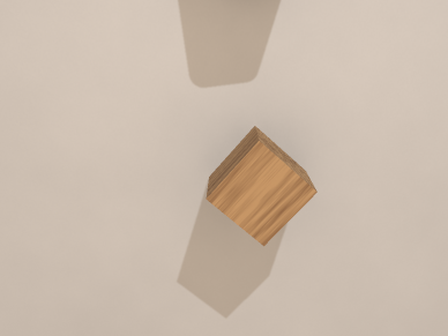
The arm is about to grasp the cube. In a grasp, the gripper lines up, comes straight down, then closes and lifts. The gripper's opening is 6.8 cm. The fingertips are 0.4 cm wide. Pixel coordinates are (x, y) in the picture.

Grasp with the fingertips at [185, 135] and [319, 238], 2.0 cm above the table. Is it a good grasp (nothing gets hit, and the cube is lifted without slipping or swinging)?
Yes.
